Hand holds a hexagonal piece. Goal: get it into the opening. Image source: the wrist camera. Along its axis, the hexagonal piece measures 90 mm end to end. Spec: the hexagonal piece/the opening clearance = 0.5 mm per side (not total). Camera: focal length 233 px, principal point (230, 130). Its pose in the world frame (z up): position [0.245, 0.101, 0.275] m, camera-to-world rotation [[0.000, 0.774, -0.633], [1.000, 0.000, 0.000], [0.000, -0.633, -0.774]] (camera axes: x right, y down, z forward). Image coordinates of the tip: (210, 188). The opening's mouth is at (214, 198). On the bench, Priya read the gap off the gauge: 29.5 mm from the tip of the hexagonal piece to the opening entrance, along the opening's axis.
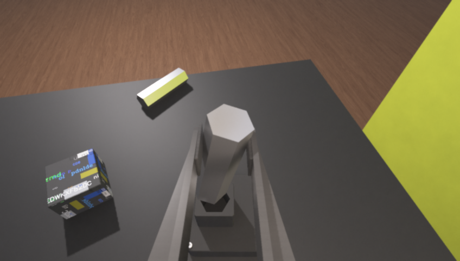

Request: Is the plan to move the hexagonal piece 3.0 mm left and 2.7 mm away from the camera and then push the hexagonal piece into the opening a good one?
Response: No. That move goes the wrong way. Tilt the hexagonal piece's top 11 deg left and 2 deg away from the camera, pivoting on its tip. Turn it 13 deg counterclockwise, as seen from its top. Shift the hexagonal piece 3.0 mm right and 2.7 mm away from the camera. Then slide it straight in.
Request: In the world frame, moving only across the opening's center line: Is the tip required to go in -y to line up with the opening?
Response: no
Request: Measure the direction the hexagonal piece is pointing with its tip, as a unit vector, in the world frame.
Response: [-0.01, -0.20, -0.98]
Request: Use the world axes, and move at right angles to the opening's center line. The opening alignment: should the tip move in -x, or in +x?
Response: -x
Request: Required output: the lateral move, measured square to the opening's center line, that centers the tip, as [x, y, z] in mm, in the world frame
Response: [-3.2, 2.5, 0.0]
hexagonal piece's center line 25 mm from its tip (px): (214, 174)
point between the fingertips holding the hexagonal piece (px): (224, 131)
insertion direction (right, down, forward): [0.00, 0.63, 0.77]
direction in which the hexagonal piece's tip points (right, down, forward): [-0.20, 0.62, 0.76]
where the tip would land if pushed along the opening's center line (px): (212, 201)
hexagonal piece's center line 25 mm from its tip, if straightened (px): (207, 174)
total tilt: 11 deg
